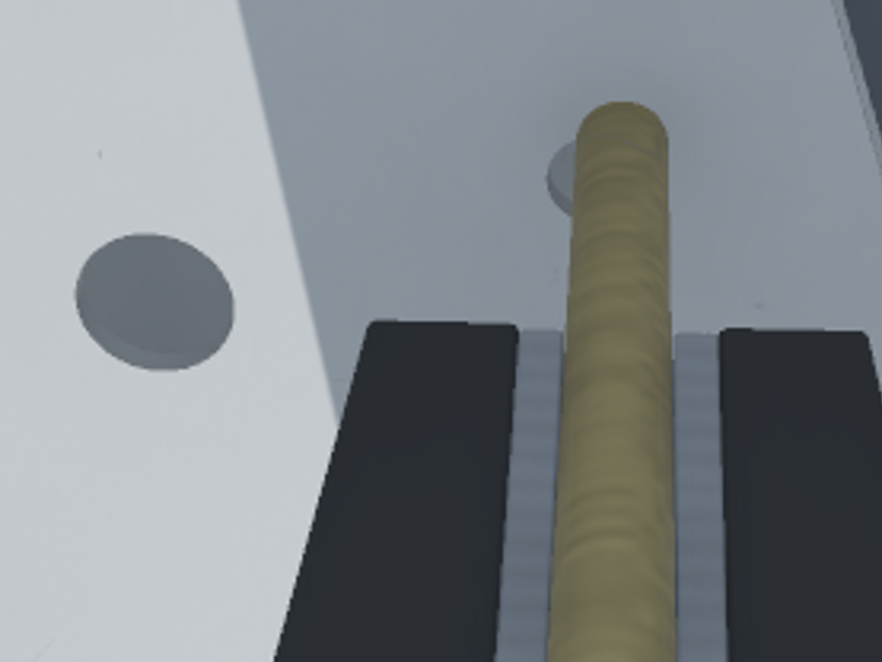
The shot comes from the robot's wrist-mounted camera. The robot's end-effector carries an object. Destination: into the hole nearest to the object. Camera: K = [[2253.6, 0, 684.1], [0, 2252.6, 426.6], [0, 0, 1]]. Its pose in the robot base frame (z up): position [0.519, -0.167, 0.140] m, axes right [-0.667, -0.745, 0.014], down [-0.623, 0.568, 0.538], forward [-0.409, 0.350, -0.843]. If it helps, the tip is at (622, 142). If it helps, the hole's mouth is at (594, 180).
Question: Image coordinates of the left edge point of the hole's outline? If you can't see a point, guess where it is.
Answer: (546, 178)
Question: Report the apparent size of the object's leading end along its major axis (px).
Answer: 92
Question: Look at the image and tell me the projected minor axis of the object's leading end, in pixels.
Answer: 82
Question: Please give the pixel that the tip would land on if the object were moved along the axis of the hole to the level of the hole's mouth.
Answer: (622, 140)
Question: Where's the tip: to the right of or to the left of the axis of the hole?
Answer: Right
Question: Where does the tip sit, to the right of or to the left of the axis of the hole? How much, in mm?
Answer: 1.6 mm right
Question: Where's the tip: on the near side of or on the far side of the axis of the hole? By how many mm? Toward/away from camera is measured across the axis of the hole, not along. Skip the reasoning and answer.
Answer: 2.6 mm to the near side
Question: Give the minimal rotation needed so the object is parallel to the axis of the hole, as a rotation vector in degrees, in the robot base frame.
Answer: [2, 2, 0]
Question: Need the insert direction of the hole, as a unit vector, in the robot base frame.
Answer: [0.00, 0.00, -1.00]
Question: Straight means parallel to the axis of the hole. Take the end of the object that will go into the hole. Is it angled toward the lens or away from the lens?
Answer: Toward the lens
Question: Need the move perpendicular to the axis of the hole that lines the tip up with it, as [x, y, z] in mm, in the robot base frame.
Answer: [-0.8, 3.0, 0.0]
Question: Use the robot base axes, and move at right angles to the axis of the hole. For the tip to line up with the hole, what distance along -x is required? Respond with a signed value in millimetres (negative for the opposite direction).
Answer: 0.8
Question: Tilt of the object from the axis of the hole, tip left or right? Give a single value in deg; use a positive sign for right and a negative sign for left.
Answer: 0
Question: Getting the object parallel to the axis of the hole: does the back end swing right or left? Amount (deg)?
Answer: 0°
